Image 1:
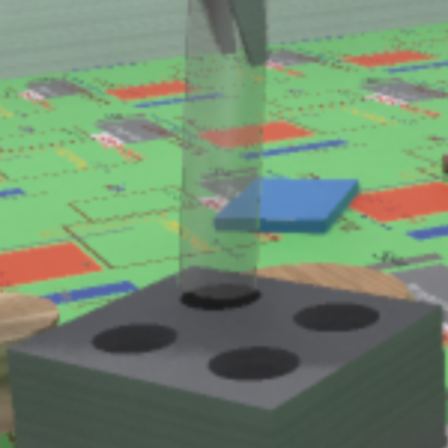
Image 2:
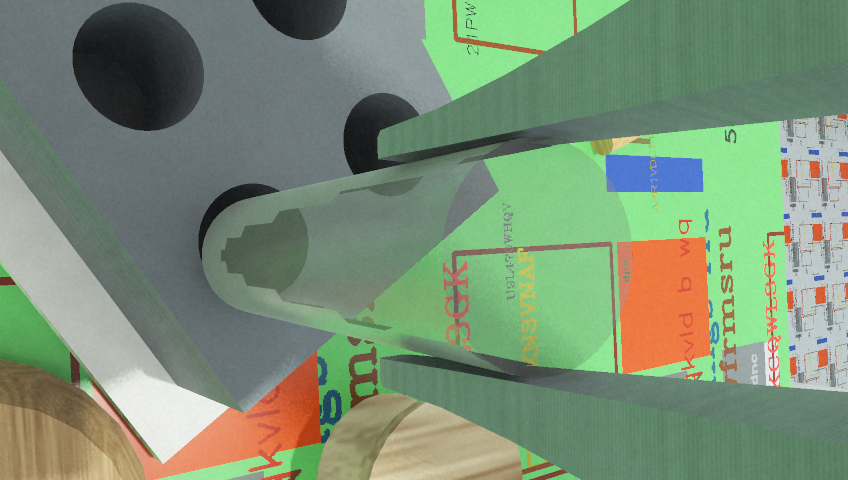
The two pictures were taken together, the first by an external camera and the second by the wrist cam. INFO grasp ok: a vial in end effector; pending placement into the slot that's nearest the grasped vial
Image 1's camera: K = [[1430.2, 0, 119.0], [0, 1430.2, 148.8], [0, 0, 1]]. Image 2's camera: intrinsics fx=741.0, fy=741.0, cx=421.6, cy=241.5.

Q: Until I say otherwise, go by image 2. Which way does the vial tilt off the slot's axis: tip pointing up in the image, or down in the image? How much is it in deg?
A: 0°
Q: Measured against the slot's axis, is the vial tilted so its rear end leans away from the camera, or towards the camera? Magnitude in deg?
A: Towards, 7°
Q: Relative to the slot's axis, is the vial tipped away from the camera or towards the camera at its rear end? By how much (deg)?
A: Towards, 7°
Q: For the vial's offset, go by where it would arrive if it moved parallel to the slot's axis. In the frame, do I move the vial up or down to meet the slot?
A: up
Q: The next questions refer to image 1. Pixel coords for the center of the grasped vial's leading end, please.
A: x=217, y=289
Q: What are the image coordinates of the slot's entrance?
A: x=220, y=296
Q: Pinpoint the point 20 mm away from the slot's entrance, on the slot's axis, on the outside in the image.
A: x=215, y=224
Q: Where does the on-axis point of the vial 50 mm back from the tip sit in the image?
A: x=224, y=104
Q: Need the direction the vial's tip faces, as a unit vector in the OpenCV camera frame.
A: [-0.03, 0.98, 0.17]
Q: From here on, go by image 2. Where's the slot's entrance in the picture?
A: x=255, y=241
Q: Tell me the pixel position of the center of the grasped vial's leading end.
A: x=258, y=255
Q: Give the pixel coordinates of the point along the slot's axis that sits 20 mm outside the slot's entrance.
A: x=306, y=238
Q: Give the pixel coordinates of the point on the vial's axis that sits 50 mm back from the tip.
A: x=381, y=256
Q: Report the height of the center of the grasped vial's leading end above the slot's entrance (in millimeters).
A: 1 mm
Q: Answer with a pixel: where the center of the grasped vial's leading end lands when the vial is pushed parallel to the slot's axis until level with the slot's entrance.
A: x=255, y=255
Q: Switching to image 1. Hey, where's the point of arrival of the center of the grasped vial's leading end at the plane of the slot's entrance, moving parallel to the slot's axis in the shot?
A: x=217, y=294
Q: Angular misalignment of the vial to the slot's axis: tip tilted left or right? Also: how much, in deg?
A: Left, 6°
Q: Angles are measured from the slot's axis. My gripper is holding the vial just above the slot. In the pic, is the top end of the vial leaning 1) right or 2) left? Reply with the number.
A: 1
